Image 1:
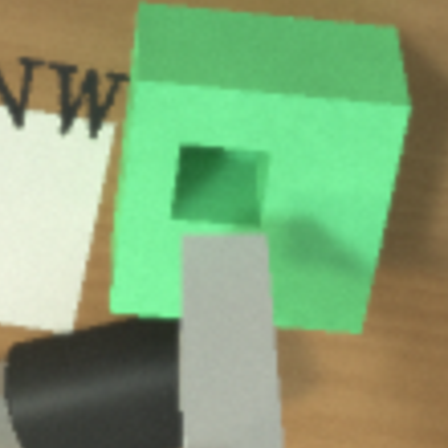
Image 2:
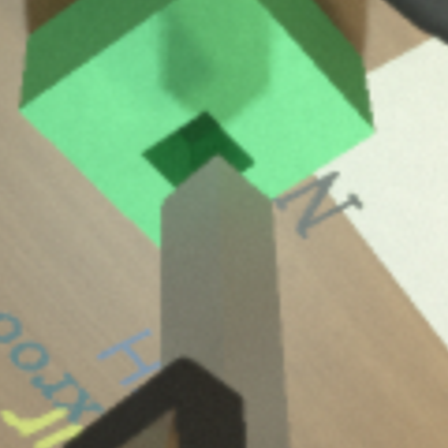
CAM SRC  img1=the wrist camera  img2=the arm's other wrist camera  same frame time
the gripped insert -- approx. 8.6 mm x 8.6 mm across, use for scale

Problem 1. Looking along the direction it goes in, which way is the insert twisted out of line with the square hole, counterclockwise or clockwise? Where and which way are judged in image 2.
It's twisted 6° counterclockwise out of line.
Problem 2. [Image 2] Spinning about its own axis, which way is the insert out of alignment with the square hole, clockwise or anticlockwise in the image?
It's out anticlockwise.
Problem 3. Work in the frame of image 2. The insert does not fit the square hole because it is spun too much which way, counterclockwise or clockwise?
counterclockwise
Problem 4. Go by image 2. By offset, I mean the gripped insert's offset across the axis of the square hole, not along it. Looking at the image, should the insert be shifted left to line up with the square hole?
Yes
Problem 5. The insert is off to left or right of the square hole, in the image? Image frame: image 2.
Right
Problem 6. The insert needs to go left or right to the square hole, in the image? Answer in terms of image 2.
Left
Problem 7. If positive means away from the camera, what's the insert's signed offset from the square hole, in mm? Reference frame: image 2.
-2 mm
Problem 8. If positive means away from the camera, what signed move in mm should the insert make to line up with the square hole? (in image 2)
+2 mm
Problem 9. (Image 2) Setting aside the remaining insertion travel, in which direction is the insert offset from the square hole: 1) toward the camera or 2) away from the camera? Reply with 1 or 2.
1
